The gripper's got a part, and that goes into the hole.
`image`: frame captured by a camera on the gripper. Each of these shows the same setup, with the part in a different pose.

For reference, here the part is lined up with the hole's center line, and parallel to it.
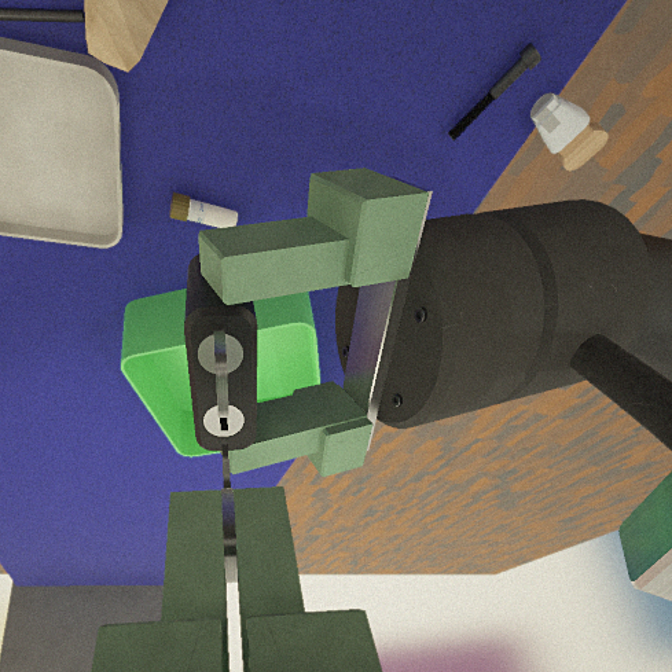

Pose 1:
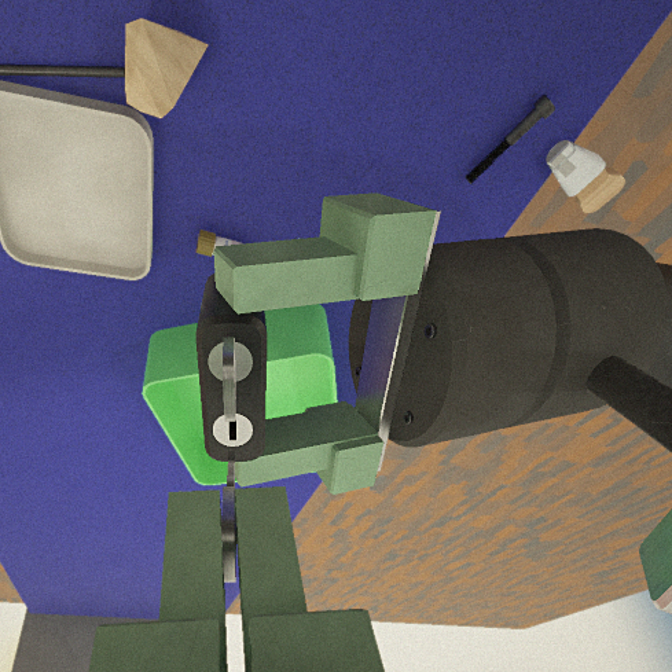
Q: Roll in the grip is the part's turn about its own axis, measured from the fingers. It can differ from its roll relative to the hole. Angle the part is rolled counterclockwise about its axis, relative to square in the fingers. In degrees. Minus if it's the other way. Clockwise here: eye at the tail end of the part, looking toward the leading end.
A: -0.1
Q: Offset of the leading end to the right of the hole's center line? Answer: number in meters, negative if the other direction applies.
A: 0.000
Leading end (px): (231, 452)
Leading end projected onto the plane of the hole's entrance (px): (232, 430)
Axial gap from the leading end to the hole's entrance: 0.013 m

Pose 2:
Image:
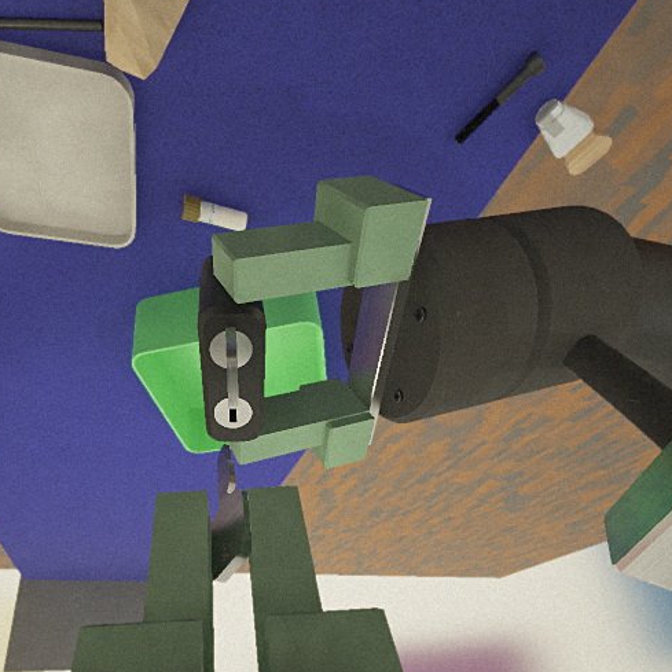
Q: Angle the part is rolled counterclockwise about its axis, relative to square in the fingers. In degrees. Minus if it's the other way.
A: -28.8
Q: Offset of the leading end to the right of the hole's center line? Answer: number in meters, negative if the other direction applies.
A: -0.003
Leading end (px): (225, 447)
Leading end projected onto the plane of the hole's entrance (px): (224, 404)
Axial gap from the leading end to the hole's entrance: 0.023 m

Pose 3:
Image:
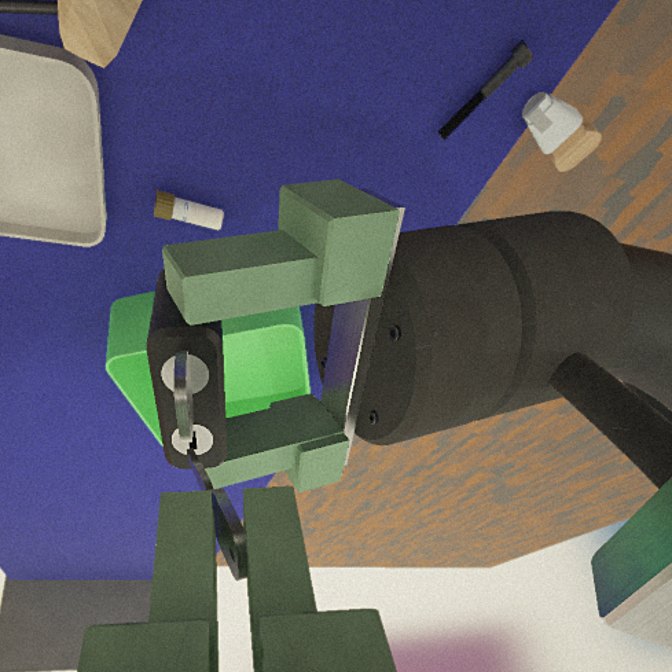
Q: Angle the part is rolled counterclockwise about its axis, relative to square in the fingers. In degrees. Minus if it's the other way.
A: 0.1
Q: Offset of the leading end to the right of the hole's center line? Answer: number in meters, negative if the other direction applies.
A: -0.001
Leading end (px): (189, 451)
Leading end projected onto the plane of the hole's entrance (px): (190, 435)
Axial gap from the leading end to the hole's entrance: 0.008 m

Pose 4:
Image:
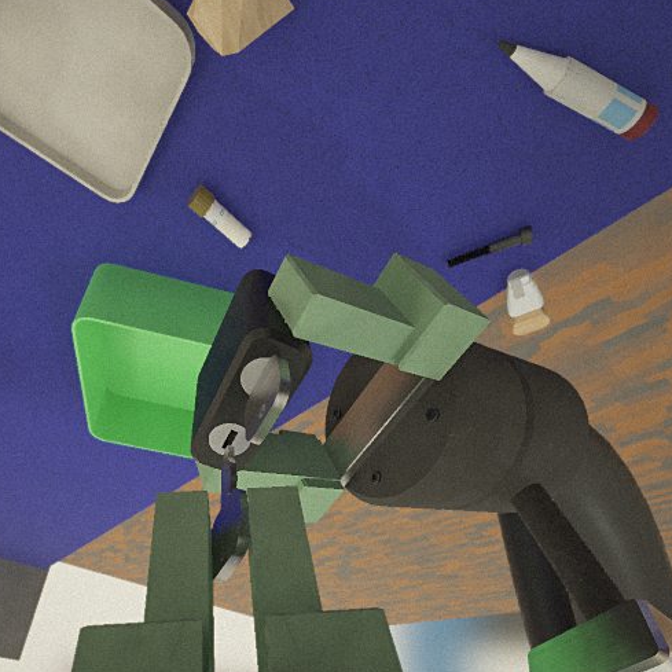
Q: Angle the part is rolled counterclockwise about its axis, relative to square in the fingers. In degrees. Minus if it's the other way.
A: -25.2
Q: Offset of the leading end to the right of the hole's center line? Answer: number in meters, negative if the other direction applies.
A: 0.000
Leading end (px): (229, 448)
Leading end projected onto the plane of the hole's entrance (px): (229, 440)
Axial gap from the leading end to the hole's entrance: 0.004 m

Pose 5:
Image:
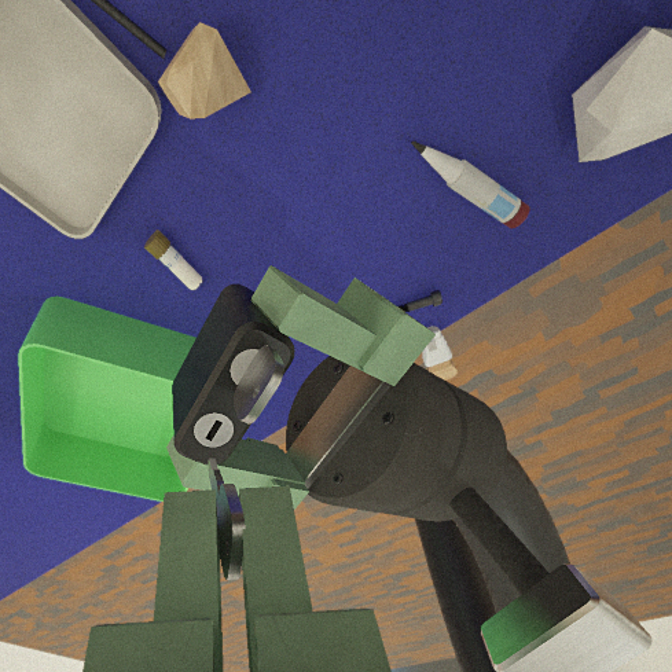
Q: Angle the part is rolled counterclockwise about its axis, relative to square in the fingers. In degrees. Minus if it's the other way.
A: -7.3
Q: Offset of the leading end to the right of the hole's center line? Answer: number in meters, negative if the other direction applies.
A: -0.002
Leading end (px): (211, 461)
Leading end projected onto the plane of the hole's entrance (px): (208, 439)
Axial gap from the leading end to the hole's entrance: 0.014 m

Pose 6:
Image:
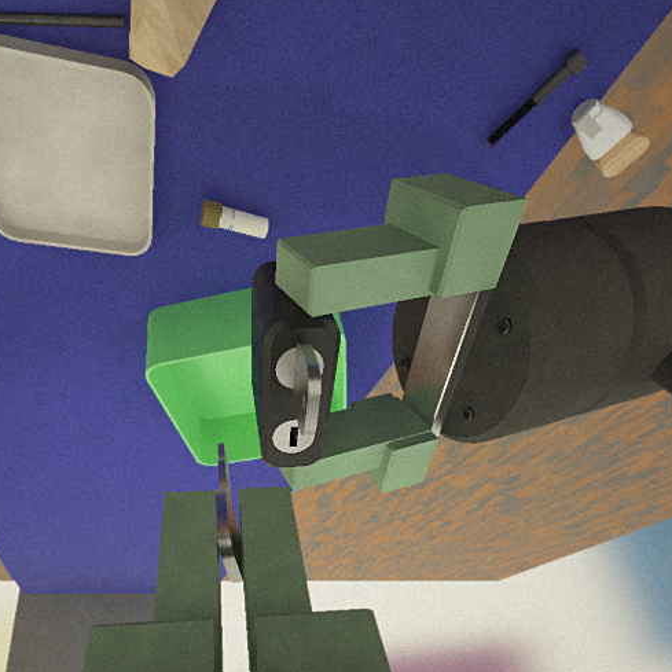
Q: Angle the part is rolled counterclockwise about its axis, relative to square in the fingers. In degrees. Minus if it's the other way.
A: 9.8
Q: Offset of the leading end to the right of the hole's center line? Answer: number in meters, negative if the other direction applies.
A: -0.024
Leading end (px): (221, 445)
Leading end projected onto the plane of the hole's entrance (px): (221, 440)
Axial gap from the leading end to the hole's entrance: 0.003 m

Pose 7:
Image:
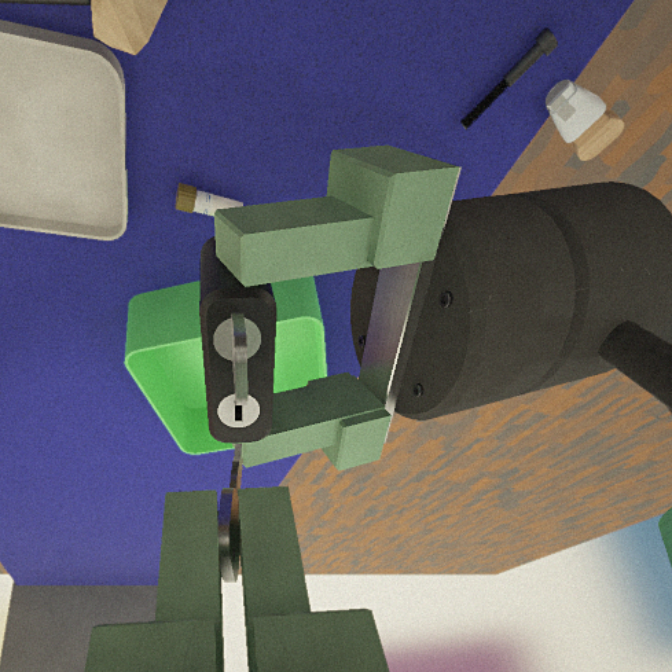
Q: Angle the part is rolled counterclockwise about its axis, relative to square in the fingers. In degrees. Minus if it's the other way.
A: 4.9
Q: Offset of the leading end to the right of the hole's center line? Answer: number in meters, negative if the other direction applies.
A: -0.001
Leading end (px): (239, 446)
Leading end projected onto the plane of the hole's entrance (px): (237, 426)
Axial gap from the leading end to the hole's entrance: 0.011 m
